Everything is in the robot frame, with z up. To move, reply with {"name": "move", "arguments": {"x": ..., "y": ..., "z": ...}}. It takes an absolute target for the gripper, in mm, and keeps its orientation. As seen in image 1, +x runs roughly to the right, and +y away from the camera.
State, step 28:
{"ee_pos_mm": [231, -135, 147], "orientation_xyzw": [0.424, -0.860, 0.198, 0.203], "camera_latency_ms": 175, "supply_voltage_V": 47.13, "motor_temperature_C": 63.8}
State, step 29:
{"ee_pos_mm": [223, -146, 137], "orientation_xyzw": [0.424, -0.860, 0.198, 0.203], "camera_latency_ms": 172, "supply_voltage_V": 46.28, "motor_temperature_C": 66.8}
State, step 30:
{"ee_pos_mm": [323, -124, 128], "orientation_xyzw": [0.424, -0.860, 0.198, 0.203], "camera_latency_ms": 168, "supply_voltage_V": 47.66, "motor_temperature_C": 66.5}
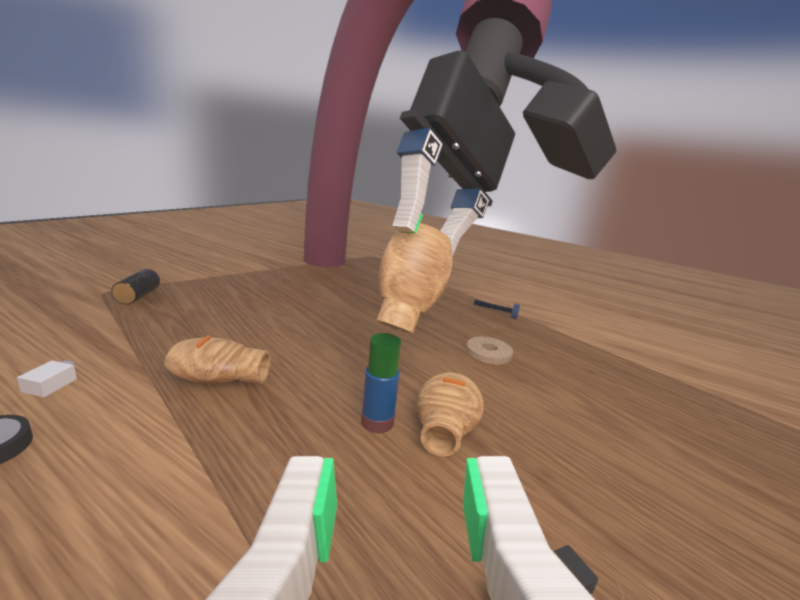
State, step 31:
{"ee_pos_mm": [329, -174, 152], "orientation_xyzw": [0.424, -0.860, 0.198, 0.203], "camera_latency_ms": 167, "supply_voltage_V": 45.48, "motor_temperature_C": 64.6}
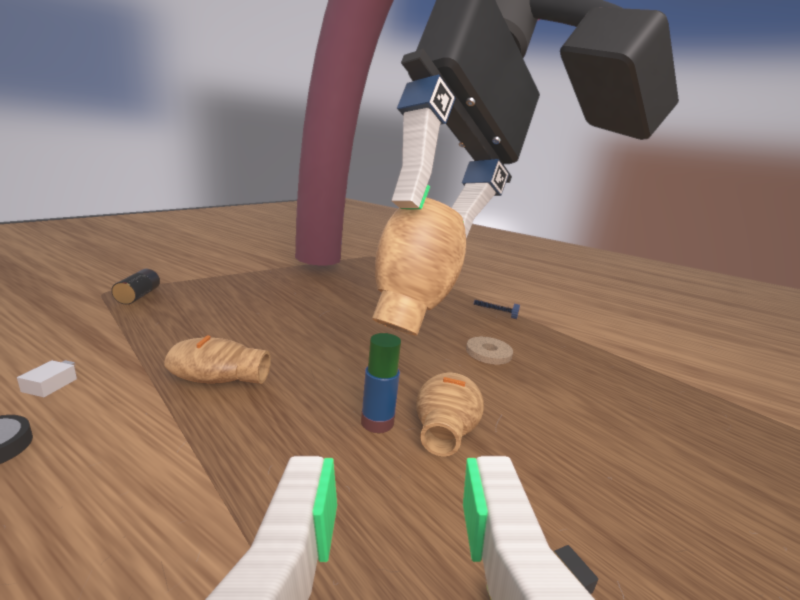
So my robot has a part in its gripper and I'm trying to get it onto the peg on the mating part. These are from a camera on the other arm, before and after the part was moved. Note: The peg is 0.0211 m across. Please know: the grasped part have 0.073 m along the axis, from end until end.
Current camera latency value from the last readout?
167 ms

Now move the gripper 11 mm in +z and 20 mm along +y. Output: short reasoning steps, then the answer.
Now at [329, -174, 152]
Move by [0, 20, 11]
x: 329 + 0 = 329
y: -174 + 20 = -154
z: 152 + 11 = 163
Final answer: {"name": "move", "arguments": {"x": 329, "y": -154, "z": 163}}

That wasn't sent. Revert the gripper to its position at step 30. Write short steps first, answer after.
Now at [329, -174, 152]
Move by [-6, 50, -24]
x: 329 - 6 = 323
y: -174 + 50 = -124
z: 152 - 24 = 128
Final answer: {"name": "move", "arguments": {"x": 323, "y": -124, "z": 128}}
